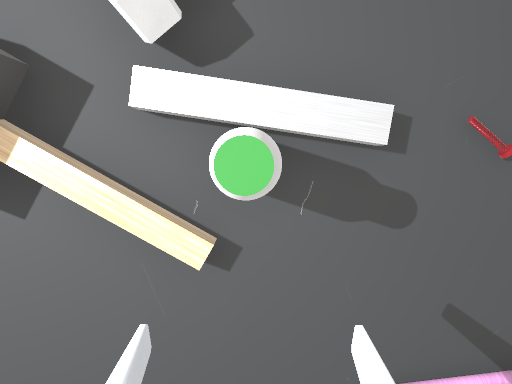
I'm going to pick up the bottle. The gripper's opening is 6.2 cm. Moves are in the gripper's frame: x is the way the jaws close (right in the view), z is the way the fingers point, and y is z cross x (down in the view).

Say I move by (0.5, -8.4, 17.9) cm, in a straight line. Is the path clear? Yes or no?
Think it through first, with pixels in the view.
Path of the gripper's tip: (251, 336) to (261, 23)
Height above the table: 17.6 cm to 3.7 cm
Nothing is in the way.
Answer: Yes

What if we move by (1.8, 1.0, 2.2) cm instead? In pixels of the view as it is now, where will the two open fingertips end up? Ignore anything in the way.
(216, 309) and (383, 310)

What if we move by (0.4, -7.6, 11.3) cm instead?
(198, 43) and (323, 44)

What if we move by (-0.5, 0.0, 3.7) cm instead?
(161, 262) and (318, 263)

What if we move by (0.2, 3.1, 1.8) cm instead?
(175, 358) and (336, 358)

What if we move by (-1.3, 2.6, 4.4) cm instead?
(153, 300) and (293, 301)

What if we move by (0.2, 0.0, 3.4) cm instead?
(176, 266) and (336, 267)

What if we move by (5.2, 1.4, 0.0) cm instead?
(315, 368) and (506, 369)
